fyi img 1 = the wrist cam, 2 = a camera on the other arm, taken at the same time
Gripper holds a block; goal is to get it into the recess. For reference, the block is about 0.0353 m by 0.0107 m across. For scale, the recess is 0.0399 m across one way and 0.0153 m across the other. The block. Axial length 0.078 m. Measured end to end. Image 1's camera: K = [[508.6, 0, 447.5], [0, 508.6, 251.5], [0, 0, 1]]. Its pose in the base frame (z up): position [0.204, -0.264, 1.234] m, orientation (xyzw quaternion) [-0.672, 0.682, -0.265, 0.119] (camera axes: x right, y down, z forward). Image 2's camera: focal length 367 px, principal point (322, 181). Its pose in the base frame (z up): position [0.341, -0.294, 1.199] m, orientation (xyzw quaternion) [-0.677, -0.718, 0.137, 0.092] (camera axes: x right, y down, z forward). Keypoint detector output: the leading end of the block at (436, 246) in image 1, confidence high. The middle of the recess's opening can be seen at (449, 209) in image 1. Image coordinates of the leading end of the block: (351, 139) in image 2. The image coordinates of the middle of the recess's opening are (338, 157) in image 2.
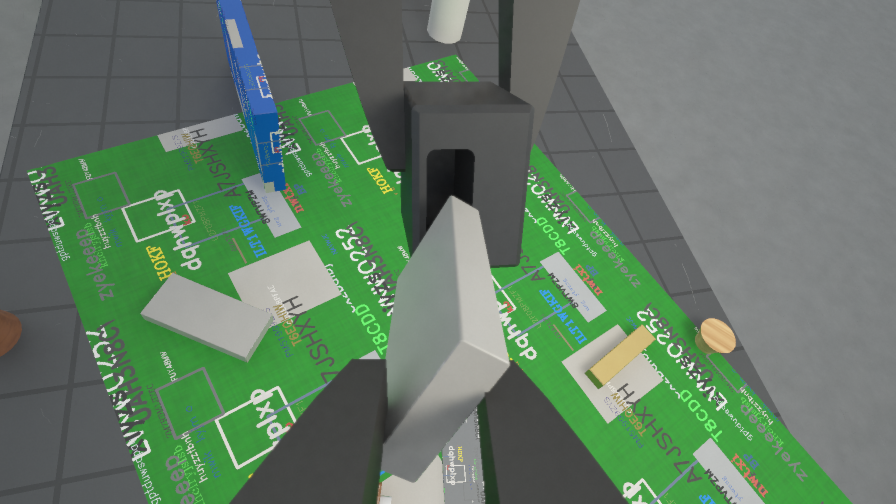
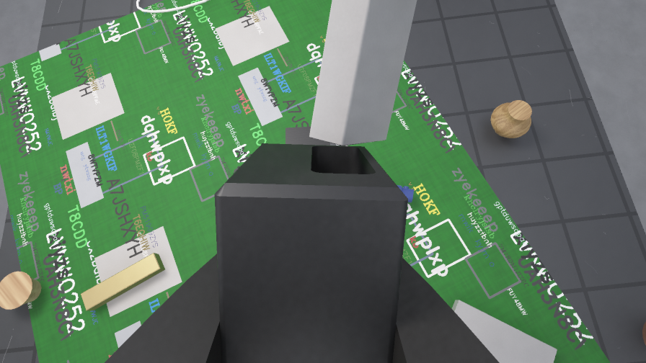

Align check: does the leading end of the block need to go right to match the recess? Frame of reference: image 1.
yes

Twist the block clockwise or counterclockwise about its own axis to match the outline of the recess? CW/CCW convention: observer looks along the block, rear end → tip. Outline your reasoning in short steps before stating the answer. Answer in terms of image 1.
Across its tip, its midline runs from (422, 238) to (450, 253)
Matched to the recess, that would run from (420, 246) to (453, 246)
So it's rolled about 30° clockwise
Answer: counterclockwise

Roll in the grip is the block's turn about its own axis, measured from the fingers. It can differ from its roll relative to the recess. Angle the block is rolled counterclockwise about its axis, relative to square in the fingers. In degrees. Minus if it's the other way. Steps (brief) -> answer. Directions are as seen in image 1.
Across its tip, its midline runs from (422, 238) to (450, 253)
Square in the fingers, that would run from (420, 246) to (453, 246)
So it's rolled about 30° clockwise
Answer: -30

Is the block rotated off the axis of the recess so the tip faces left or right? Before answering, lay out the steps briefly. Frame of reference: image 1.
Tip at (436, 246)
50 mm back along its center line: (436, 333)
If it were straight, that would be at (465, 333)
The difference has a component of 26.7 px left
At about 4.16 px/mm, that's 26.7 / 4.16 = 6.4 mm
Its rear end leans asin(6.4 / 50) = 7° that way, so its tip points right
Answer: right

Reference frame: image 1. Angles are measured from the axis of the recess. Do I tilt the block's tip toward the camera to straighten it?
Yes.

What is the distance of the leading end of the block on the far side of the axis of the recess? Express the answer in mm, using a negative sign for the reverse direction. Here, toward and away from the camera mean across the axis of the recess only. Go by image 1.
9.1

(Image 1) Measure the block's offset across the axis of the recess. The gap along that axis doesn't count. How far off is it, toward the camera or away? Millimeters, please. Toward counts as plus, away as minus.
-9.1 mm

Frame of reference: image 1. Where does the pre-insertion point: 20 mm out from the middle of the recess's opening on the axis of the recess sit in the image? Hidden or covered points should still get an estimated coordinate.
(460, 233)

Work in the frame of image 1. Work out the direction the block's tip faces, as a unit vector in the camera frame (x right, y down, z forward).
[-0.02, -0.43, 0.90]

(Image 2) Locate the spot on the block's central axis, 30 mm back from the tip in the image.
(372, 36)

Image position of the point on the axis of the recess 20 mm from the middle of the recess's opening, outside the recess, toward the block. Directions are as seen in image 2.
(342, 83)

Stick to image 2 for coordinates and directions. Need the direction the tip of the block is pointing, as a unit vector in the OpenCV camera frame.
[-0.17, 0.95, 0.25]

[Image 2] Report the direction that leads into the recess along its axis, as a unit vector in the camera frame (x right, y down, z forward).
[-0.03, 0.97, 0.25]

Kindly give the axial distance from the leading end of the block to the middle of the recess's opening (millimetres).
3.8 mm

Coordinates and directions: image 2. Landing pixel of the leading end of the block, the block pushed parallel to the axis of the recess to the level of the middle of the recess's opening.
(351, 151)

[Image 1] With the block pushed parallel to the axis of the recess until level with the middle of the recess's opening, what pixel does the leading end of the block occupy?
(435, 241)
